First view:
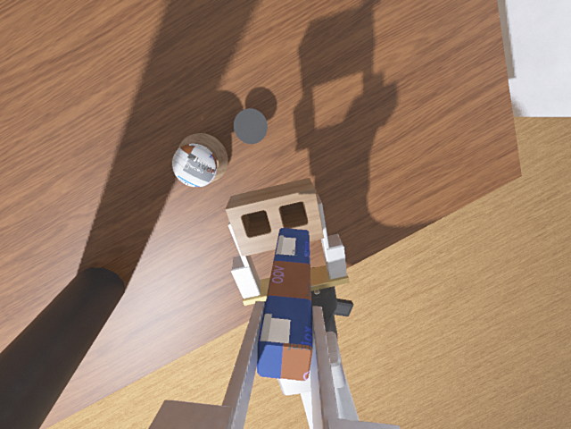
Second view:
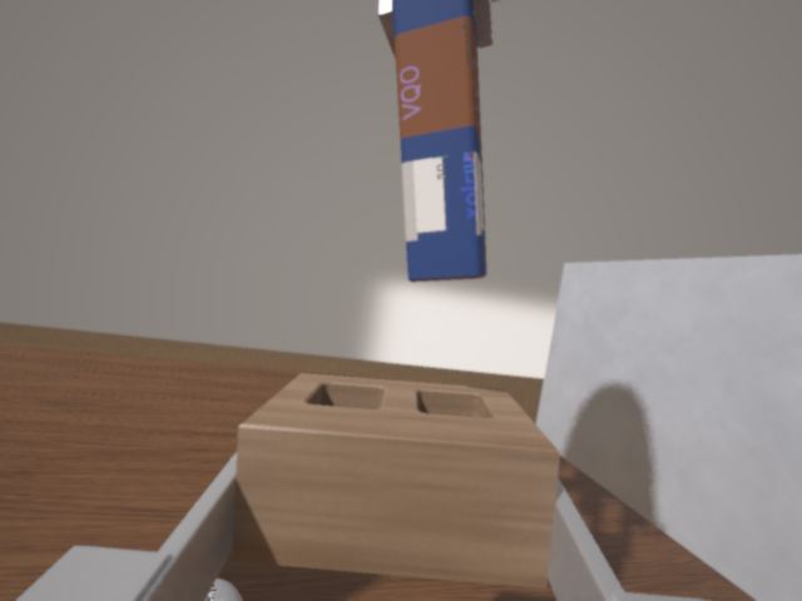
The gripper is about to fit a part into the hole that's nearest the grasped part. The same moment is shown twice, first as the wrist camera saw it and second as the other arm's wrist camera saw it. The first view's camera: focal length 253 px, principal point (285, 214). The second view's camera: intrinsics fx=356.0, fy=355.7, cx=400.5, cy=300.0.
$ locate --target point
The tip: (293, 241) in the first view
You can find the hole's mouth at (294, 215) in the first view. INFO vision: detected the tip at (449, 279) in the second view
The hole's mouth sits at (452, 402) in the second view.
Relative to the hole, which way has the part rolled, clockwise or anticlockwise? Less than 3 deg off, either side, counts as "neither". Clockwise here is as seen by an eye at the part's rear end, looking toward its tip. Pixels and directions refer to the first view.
Clockwise
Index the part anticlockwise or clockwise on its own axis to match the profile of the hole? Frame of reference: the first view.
Anticlockwise
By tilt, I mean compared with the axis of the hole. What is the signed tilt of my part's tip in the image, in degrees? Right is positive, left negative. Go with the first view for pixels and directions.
7°
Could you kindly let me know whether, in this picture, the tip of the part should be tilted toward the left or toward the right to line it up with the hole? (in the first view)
The tip should be tilted toward the left.
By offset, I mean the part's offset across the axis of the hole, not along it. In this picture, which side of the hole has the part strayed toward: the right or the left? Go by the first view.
It has strayed toward the left.
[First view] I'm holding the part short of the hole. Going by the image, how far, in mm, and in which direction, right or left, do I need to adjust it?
3 mm, right
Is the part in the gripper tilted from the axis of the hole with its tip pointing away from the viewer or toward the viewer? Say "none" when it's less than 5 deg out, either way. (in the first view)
none
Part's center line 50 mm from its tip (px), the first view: (288, 308)
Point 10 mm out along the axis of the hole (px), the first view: (295, 221)
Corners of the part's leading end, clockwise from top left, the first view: (280, 228), (308, 230), (305, 253), (279, 251)
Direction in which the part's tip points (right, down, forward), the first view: [0.07, -0.43, 0.90]
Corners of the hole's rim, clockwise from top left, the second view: (417, 388), (480, 393), (495, 418), (418, 412)
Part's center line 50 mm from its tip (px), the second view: (438, 60)
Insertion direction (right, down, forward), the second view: [-0.07, 1.00, 0.06]
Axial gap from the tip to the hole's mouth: 30 mm
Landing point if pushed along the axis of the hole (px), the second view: (439, 403)
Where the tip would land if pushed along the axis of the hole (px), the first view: (289, 219)
